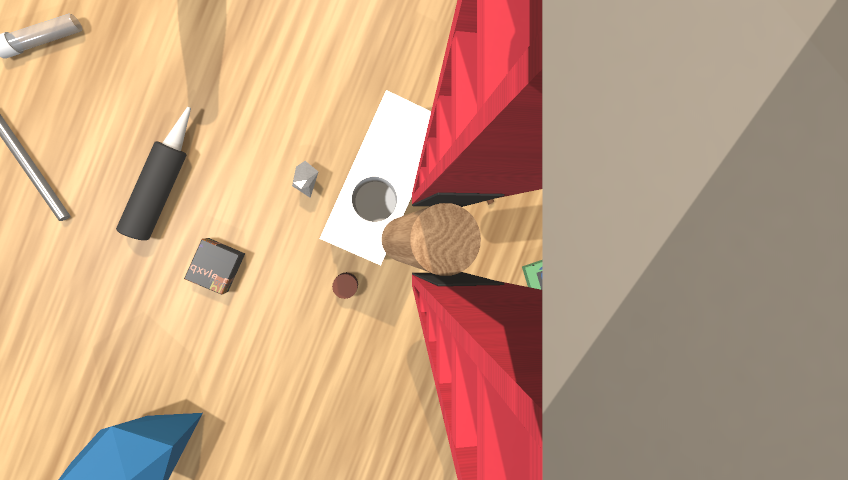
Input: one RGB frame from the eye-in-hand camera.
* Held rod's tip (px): [403, 239]
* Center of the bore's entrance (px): [374, 199]
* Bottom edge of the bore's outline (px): [374, 221]
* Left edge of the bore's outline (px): [351, 199]
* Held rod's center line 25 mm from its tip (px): [412, 239]
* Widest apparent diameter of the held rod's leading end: 45 px
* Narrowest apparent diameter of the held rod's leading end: 44 px
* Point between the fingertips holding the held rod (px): [437, 239]
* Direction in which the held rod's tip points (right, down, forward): [-0.19, 0.00, 0.98]
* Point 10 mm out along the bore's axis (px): [374, 198]

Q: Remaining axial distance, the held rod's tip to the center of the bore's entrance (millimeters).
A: Unclear from nearly end-on: roughly 28 to 54 mm. A look from the side would help.
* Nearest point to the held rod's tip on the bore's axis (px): [372, 194]
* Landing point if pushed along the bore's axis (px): [400, 236]

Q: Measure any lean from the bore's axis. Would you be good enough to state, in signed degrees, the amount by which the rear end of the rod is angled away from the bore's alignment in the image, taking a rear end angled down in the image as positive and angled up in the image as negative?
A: -2.3°

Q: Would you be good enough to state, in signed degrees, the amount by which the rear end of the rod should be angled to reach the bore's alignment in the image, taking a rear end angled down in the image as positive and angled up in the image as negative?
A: +2.3°

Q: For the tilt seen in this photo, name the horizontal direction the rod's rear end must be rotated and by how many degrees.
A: Left, 6.3°

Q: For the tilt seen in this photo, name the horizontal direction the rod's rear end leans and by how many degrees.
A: Right, 6.3°

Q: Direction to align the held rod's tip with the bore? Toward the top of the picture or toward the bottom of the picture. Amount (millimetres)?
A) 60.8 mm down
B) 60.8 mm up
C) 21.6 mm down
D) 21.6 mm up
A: D

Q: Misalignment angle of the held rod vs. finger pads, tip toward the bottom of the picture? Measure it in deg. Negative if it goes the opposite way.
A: 0.0

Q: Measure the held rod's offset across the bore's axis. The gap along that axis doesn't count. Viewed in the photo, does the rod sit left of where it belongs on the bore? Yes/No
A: No
